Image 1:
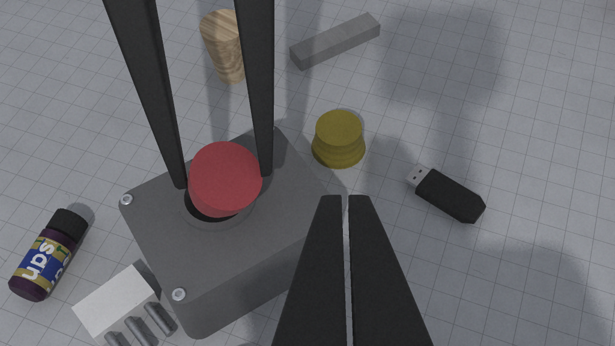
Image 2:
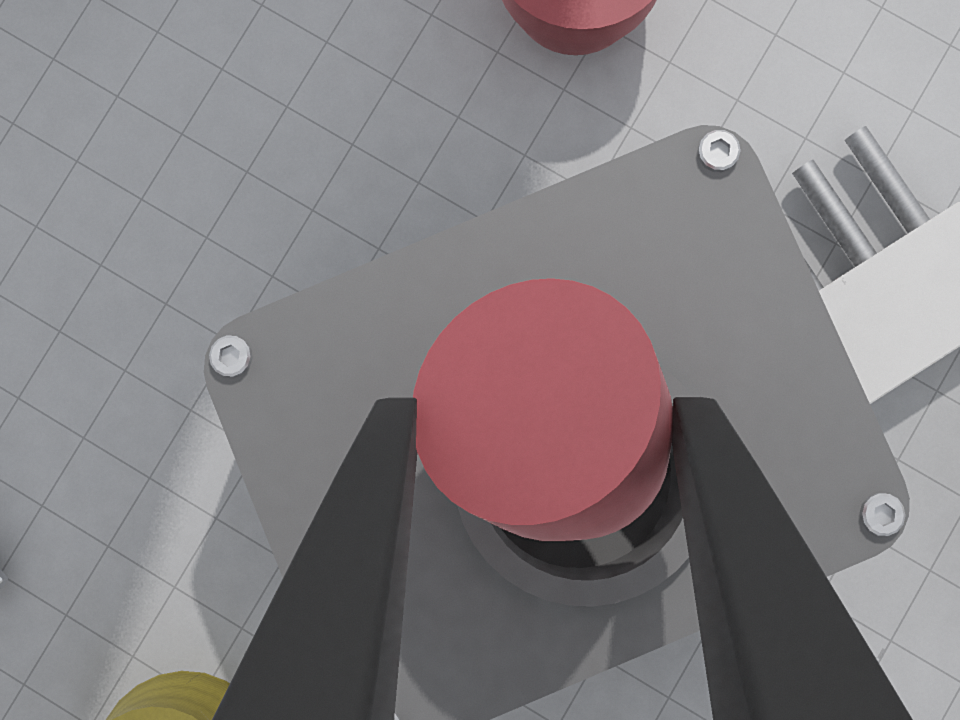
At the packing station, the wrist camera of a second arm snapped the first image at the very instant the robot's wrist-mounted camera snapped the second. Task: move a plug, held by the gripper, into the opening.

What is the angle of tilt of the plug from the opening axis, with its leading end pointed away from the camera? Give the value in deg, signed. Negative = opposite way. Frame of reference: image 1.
19
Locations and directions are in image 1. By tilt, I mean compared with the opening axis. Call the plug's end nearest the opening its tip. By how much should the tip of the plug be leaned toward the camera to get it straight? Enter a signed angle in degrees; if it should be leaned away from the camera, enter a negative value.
19°
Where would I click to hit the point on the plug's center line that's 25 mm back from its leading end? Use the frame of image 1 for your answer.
(226, 175)
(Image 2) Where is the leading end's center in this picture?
(584, 454)
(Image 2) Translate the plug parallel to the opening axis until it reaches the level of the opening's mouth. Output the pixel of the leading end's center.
(582, 455)
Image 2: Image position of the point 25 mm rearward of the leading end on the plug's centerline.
(533, 399)
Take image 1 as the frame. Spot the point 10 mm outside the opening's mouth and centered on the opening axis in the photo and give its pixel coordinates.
(213, 183)
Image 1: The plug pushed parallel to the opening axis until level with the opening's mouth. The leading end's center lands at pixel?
(217, 198)
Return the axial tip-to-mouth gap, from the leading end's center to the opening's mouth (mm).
5 mm
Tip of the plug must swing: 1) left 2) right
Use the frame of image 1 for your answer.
2
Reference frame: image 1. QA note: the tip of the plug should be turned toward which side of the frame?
Right
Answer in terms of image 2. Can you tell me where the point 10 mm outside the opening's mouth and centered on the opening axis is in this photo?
(588, 472)
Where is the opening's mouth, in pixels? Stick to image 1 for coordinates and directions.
(216, 194)
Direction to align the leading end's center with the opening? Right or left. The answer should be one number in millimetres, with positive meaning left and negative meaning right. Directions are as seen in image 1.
0
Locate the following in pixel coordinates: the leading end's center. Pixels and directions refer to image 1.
(215, 192)
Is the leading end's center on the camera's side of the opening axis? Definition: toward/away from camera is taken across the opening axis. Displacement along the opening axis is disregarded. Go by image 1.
yes
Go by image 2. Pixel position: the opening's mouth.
(584, 472)
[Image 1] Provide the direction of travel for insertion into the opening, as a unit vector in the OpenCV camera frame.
[0.02, 0.56, 0.83]
